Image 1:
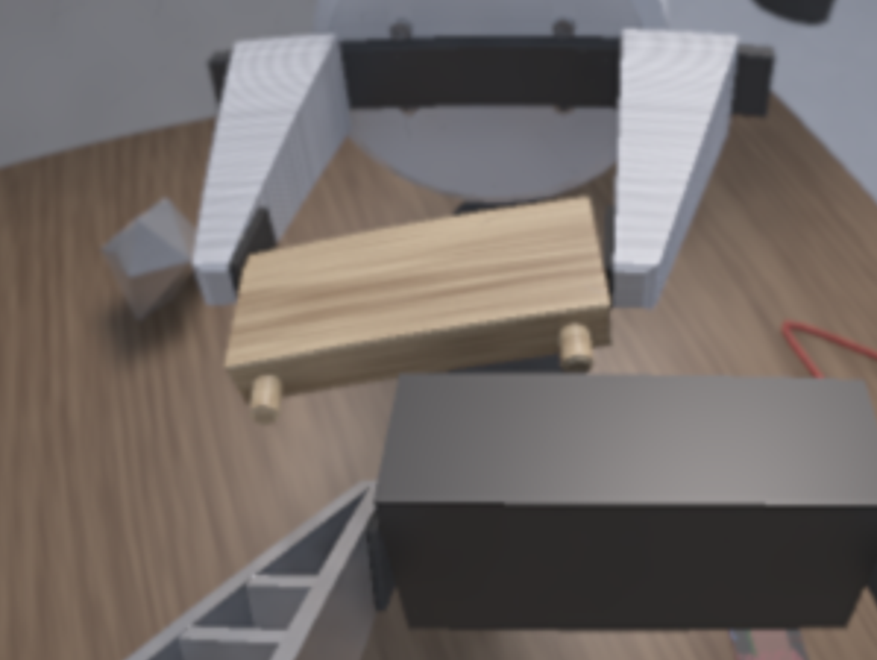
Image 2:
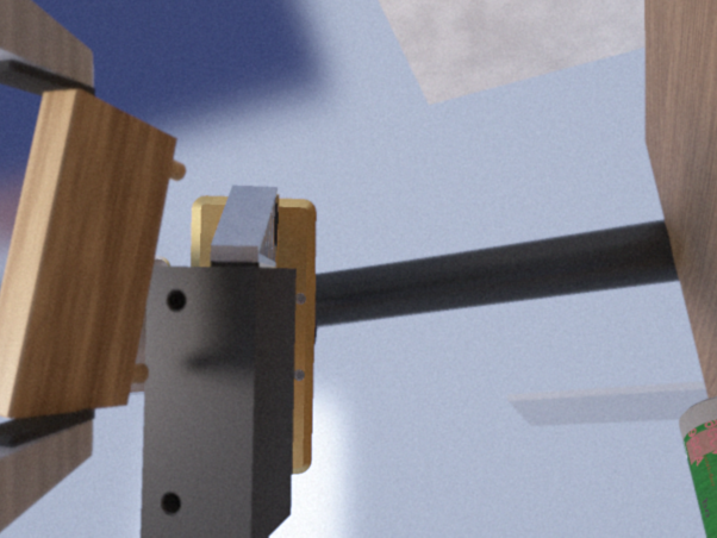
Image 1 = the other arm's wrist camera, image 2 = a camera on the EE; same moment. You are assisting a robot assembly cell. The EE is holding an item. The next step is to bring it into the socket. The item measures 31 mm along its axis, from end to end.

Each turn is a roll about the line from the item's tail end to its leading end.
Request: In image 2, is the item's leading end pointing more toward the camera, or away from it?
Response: Away
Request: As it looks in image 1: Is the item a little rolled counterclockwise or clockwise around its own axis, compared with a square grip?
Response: Counterclockwise
